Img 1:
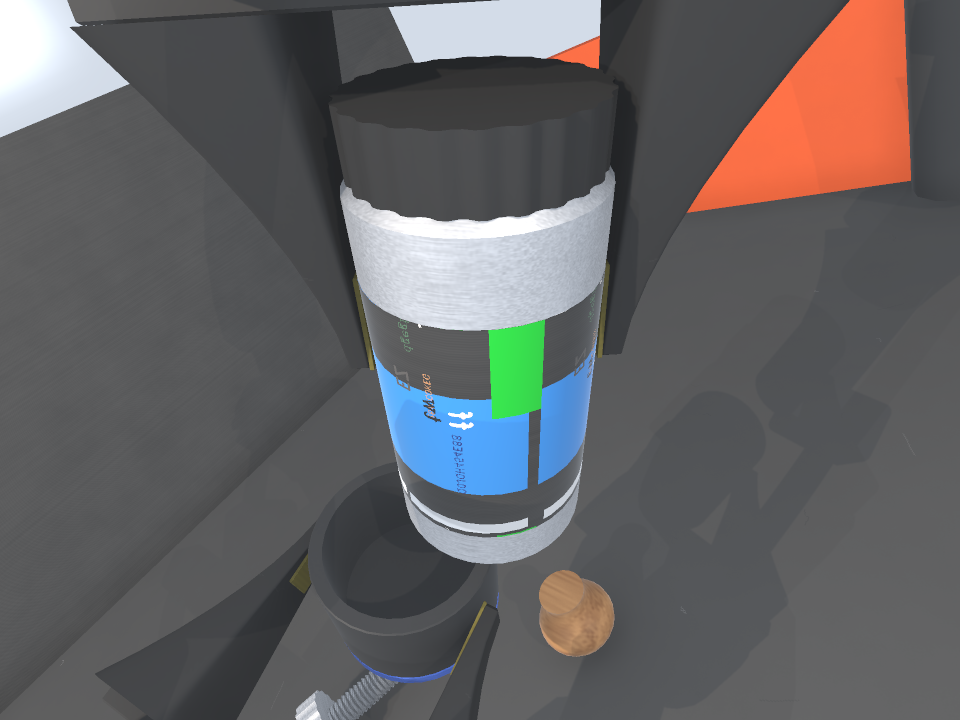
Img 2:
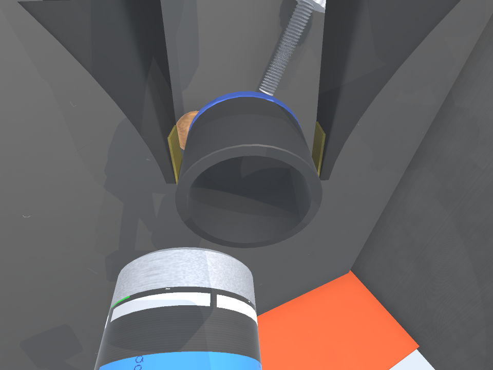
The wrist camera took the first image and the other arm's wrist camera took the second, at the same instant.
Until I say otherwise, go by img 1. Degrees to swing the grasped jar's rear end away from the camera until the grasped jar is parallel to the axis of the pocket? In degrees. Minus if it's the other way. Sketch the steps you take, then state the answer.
If it were straight, the grasped jar would be seen about 33° from end-on
It's seen about 37° from end-on
Its rear end leans 37 - 33 = 4° away from the camera, so its leading end points toward the camera
Final answer: -4
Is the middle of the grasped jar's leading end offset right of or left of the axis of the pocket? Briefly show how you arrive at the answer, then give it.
Leading end at (491, 489), pocket at (402, 536)
Gap along the axis ≈ 21.1 mm
Pushed straight in, it lands at (493, 528)
Its miss has a component of 91.3 px right
Scale that way ≈ 3.37 px/mm
Offset = 91.3 / 3.37 = 27.1 mm
Final answer: Right
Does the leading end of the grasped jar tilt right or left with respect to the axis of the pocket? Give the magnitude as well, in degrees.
Left, 1°
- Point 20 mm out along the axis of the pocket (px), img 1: (391, 500)
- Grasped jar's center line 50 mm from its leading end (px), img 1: (484, 344)
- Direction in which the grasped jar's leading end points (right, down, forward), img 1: [0.04, 0.77, 0.64]
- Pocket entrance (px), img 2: (249, 205)
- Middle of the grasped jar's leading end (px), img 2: (188, 278)
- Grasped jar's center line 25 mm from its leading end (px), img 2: (182, 358)
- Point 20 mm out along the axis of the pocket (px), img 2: (252, 249)
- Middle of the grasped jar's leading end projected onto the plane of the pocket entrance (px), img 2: (193, 232)
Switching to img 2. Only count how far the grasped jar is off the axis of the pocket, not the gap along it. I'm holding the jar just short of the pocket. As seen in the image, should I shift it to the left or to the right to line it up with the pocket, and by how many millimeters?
To the right, 21.8 mm
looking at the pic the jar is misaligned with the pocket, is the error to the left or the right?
to the left
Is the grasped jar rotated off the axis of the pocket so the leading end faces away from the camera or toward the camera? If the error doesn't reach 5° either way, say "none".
none
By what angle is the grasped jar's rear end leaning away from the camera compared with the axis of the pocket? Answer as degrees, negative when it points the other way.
4
